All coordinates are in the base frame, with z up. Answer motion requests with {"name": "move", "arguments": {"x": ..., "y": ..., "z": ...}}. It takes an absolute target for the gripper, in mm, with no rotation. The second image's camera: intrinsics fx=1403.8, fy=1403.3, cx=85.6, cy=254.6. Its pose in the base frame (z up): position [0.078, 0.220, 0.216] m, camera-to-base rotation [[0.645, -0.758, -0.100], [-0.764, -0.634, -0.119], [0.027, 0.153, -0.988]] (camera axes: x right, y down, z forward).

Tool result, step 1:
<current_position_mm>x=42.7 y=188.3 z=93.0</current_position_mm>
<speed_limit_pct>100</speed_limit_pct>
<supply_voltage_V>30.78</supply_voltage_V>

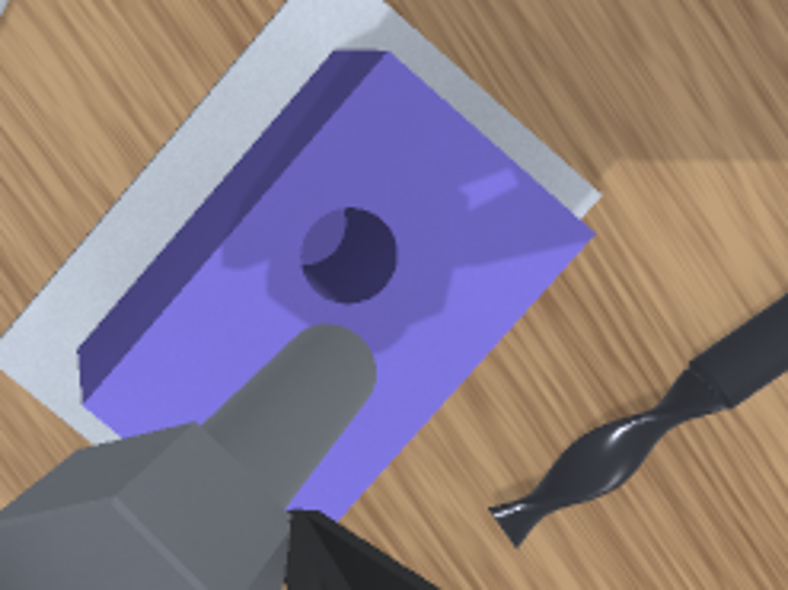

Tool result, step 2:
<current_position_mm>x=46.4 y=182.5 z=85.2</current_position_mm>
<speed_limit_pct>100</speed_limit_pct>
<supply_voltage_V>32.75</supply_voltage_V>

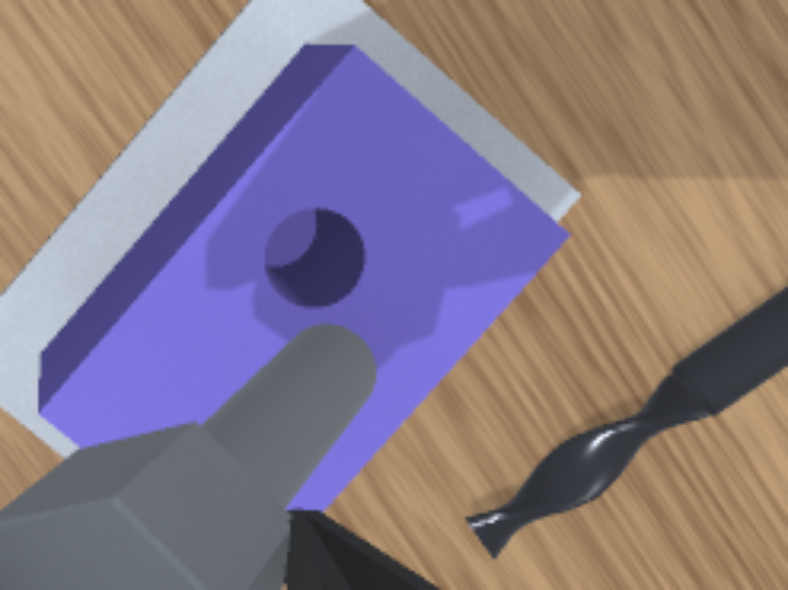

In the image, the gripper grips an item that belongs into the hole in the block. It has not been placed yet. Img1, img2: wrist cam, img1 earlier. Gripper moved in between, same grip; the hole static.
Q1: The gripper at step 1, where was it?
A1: x=42.7 y=188.3 z=93.0

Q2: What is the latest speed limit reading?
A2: 100%

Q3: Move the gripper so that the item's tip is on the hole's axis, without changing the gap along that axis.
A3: {"name": "move", "arguments": {"x": 56.6, "y": 192.0, "z": 85.2}}
